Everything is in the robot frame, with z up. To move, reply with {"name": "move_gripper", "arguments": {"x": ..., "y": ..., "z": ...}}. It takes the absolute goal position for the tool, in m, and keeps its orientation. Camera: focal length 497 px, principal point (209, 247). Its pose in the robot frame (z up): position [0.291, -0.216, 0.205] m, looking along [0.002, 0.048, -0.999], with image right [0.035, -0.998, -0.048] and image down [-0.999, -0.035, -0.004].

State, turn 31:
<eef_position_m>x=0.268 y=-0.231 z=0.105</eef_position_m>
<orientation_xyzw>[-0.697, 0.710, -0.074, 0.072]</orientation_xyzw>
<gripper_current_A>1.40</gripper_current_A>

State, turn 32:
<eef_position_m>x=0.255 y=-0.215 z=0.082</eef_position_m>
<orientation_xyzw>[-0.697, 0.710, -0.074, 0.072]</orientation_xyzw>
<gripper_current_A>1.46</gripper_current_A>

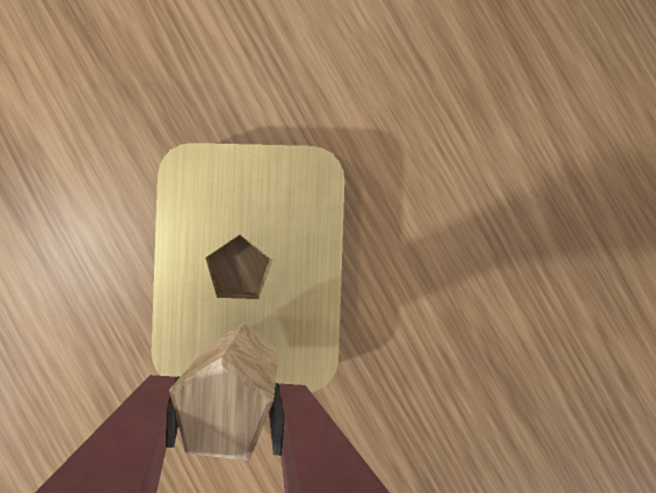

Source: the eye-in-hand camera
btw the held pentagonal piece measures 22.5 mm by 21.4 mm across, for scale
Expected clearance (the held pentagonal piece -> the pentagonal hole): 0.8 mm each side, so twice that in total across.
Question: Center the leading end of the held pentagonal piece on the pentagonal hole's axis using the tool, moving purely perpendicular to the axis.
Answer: {"name": "move_gripper", "arguments": {"x": 0.282, "y": -0.213, "z": 0.082}}
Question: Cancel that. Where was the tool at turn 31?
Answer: x=0.268 y=-0.231 z=0.105
